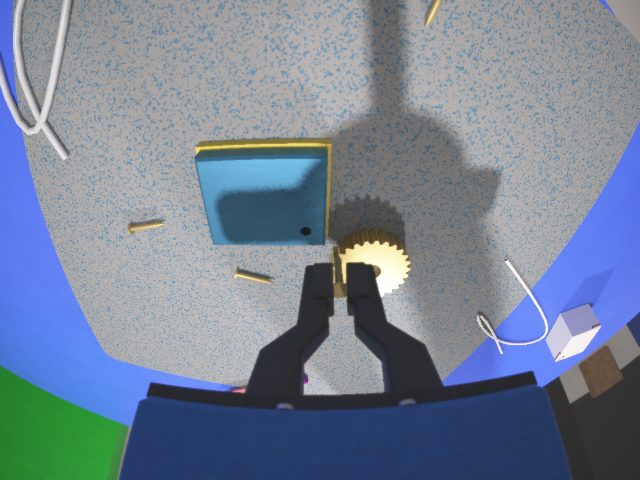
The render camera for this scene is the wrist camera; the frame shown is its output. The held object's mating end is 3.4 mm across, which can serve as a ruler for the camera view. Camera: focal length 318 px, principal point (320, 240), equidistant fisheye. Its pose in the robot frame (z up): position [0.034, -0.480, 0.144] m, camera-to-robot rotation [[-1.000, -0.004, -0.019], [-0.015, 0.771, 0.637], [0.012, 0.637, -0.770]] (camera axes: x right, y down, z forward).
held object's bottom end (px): (337, 253)
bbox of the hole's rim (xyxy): [300, 227, 311, 235]
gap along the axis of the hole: 22.5 mm

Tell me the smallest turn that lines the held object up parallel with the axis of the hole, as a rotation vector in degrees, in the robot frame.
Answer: [-9, -1, 0]

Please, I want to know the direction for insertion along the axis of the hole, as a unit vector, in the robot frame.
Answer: [0.00, 0.00, -1.00]

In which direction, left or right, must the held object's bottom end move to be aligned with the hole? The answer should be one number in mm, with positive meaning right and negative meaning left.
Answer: -15.2

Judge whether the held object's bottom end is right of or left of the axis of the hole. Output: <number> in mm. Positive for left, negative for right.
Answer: -15.2
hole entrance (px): (305, 231)
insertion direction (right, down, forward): [-0.01, -0.64, 0.77]

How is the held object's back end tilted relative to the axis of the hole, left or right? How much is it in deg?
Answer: left, 1 degree

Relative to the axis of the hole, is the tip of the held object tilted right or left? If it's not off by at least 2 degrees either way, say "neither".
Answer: neither

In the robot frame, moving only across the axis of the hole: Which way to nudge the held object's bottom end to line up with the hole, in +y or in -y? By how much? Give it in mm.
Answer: +y, 4.9 mm
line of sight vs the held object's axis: 33 degrees
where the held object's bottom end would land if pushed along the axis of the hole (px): (334, 224)
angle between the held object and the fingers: 9 degrees

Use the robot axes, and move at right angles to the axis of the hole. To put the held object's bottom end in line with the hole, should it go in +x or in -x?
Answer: +x

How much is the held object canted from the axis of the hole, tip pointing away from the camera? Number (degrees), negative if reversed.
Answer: 9

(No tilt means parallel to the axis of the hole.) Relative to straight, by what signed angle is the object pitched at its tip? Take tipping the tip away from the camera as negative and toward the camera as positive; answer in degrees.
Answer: -9°

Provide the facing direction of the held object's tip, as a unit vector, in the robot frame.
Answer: [-0.02, 0.16, -0.99]

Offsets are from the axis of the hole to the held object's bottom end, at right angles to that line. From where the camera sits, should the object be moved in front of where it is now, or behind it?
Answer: behind
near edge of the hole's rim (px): (305, 227)
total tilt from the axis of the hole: 9 degrees
